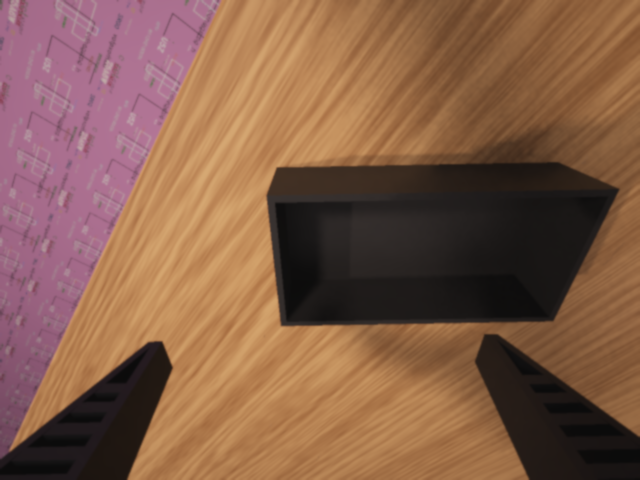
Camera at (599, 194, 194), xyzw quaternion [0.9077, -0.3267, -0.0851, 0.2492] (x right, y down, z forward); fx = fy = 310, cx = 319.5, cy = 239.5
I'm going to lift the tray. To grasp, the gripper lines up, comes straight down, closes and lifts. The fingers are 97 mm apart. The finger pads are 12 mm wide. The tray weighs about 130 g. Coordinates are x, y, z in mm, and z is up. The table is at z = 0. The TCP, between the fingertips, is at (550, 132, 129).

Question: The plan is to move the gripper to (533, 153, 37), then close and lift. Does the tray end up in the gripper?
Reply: Yes.

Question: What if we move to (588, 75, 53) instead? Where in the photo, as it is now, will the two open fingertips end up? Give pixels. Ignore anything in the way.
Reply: (351, 265) and (525, 262)
